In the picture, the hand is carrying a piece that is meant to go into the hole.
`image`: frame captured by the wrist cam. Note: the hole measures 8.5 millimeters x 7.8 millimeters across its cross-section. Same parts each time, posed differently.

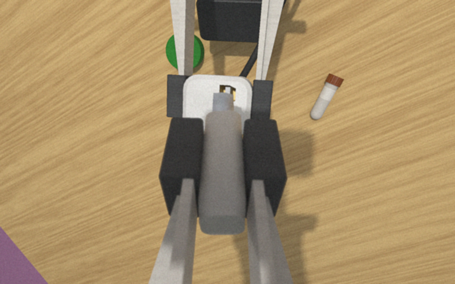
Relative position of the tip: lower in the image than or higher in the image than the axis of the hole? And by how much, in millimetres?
lower, 0.5 mm
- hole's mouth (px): (227, 94)
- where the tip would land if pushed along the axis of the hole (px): (230, 95)

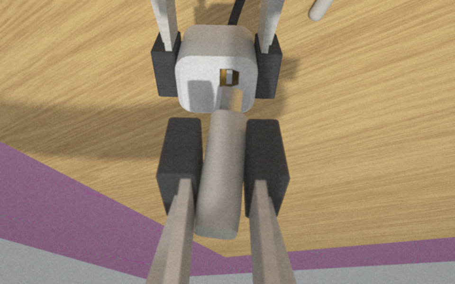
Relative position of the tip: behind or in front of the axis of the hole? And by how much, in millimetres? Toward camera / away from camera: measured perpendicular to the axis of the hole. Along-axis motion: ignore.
in front, 1.4 mm
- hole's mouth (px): (229, 78)
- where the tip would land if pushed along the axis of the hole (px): (231, 75)

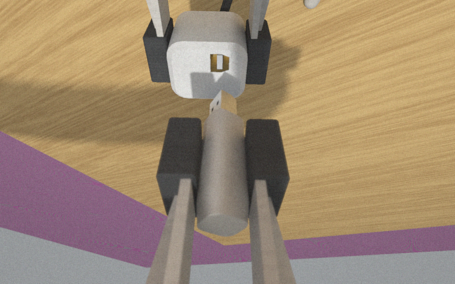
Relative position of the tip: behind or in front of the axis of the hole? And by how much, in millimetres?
behind, 3.8 mm
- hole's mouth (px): (219, 63)
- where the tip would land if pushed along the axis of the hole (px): (224, 71)

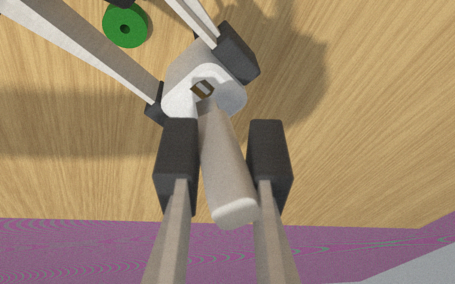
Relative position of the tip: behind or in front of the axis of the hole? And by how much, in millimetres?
in front, 0.3 mm
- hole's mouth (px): (203, 89)
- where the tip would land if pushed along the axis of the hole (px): (207, 88)

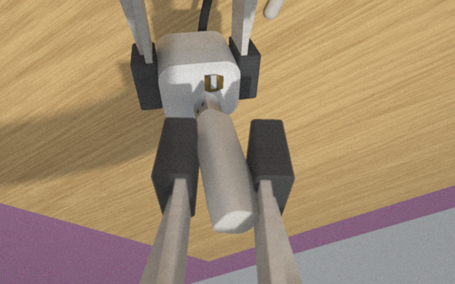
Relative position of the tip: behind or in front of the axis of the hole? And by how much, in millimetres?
in front, 1.2 mm
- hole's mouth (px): (214, 83)
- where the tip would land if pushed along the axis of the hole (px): (202, 84)

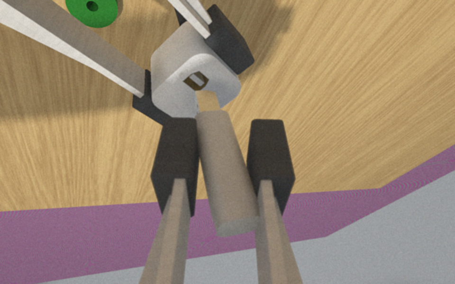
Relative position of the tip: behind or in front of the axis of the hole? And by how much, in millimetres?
in front, 0.5 mm
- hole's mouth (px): (197, 81)
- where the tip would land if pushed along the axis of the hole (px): (200, 79)

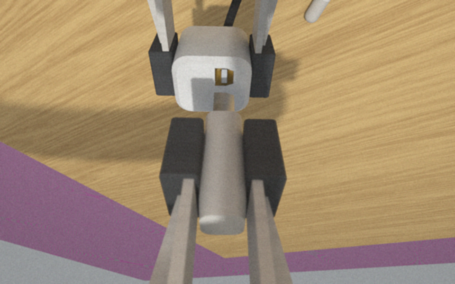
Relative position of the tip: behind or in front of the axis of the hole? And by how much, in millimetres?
0.0 mm
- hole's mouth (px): (224, 77)
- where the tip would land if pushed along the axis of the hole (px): (224, 77)

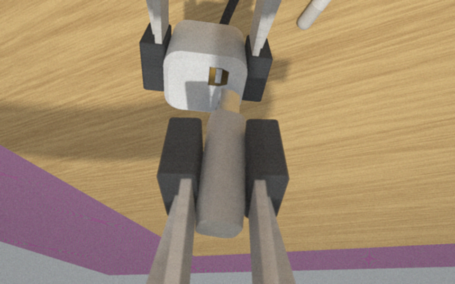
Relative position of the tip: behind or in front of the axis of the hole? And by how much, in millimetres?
behind, 1.0 mm
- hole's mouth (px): (218, 77)
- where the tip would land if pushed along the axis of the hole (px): (227, 79)
